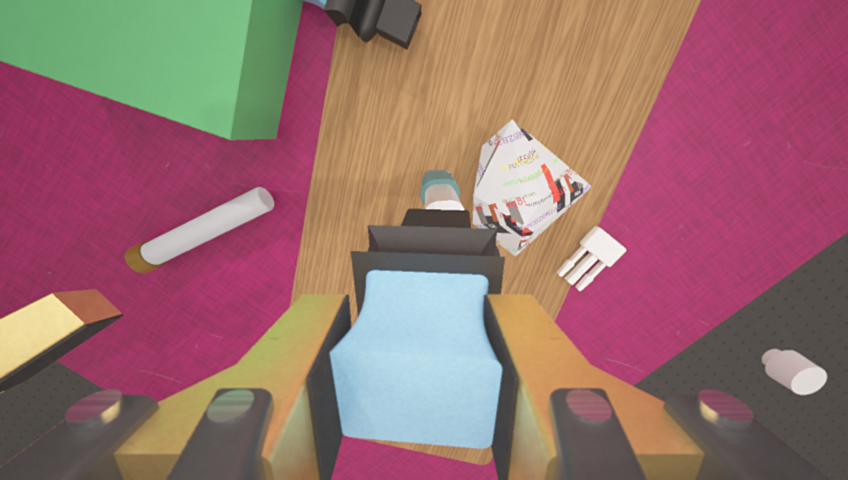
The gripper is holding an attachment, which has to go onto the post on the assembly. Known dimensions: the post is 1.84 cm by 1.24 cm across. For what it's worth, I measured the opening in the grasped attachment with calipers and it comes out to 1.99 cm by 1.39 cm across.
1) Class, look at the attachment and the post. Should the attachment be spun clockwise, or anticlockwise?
anticlockwise
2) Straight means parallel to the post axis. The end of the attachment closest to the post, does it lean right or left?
It leans right.
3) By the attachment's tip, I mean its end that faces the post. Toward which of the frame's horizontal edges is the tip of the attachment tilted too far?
Toward the top edge
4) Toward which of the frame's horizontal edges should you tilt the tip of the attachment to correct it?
Toward the bottom edge
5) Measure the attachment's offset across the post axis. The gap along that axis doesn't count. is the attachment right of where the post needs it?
no
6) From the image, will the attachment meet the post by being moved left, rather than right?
No
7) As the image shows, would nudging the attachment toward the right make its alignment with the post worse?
No
